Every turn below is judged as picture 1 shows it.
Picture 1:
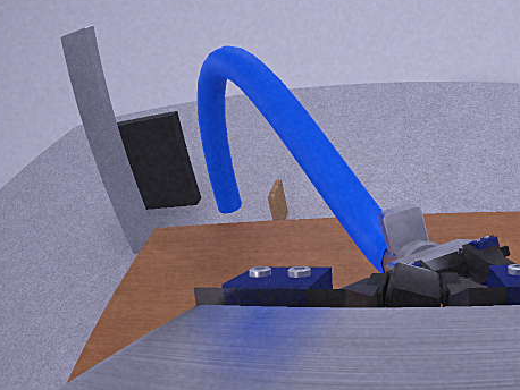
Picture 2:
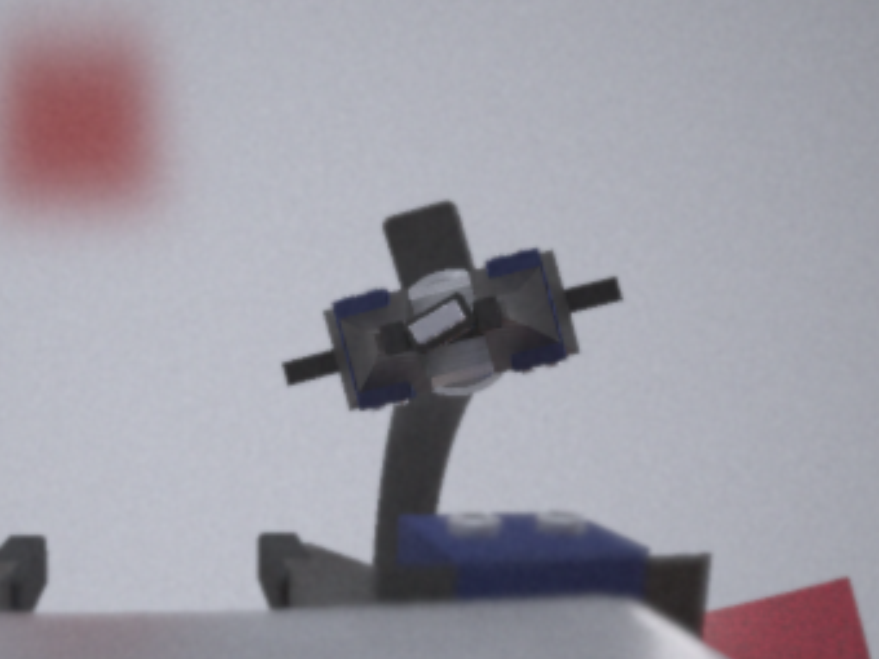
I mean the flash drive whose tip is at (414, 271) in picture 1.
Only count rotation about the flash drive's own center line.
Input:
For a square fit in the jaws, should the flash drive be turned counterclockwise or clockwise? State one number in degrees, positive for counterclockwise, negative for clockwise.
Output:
15.4

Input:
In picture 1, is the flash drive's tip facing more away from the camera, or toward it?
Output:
away
